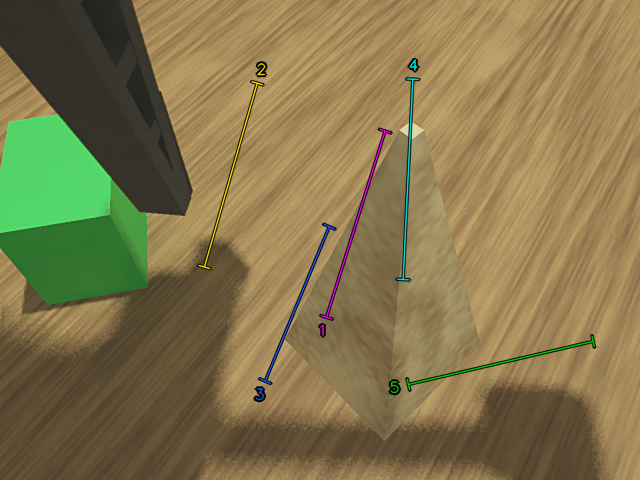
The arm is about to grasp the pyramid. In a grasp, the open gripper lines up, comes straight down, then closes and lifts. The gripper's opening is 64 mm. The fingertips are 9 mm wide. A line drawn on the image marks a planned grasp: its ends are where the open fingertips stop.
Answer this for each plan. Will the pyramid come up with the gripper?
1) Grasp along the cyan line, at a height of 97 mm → Yes
